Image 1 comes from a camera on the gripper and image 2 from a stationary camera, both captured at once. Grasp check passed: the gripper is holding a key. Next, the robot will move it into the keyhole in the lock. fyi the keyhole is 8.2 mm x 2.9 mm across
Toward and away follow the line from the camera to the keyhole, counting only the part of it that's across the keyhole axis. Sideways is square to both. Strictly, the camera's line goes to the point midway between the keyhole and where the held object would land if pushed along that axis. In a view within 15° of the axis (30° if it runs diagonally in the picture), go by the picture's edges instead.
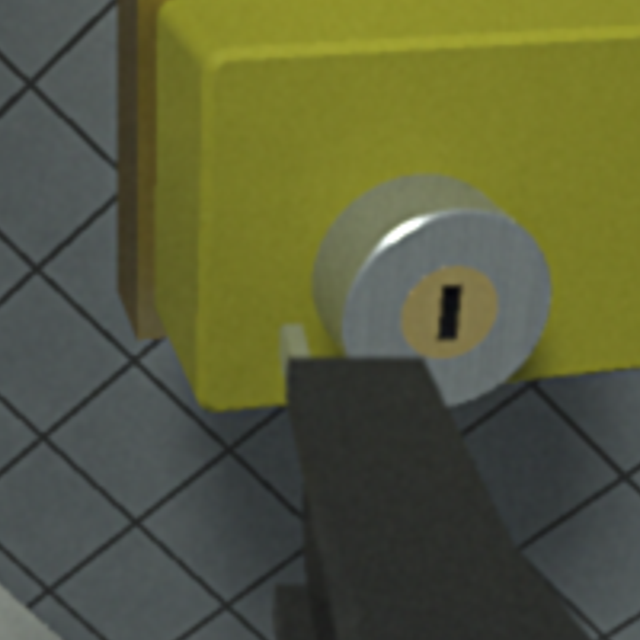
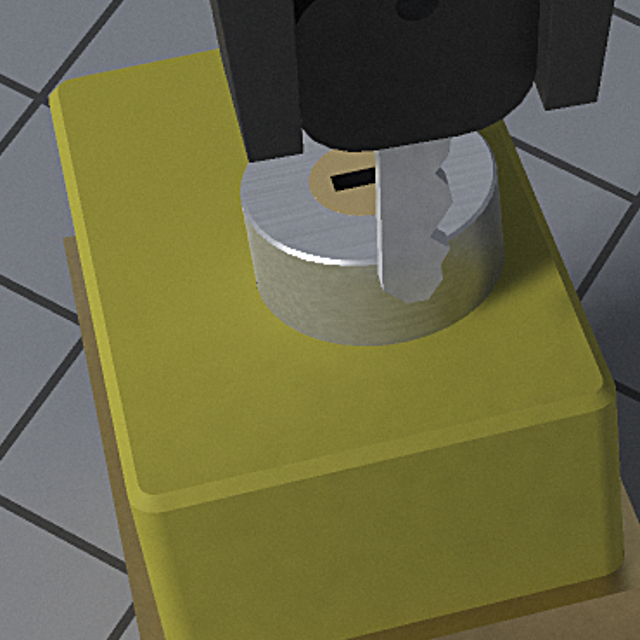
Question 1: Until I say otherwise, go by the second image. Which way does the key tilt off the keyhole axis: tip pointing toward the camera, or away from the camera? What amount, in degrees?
Away, 10°
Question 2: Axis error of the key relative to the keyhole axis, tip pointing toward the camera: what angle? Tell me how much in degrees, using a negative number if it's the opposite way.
-10
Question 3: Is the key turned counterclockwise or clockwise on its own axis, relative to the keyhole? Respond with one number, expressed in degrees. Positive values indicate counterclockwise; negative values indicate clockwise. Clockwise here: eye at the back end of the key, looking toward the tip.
0
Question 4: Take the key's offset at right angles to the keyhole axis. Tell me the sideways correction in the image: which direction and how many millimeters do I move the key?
Left, 3.4 mm
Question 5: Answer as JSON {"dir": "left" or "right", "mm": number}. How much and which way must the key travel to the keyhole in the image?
{"dir": "left", "mm": 3.4}
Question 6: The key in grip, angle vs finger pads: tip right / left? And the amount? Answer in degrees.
0°
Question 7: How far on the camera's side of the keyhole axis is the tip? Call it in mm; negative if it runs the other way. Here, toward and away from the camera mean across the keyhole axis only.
22.1
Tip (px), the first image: [288, 337]
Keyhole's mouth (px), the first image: [449, 312]
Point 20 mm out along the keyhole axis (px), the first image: [523, 394]
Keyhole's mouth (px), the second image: [368, 176]
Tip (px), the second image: [415, 293]
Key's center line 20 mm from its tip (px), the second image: [414, 167]
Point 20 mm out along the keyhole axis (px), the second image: [347, 31]
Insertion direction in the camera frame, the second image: [0.05, 0.71, 0.70]
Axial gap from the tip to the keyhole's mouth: 1.6 mm
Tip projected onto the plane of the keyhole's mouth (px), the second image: [416, 304]
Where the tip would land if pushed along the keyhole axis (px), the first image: [284, 331]
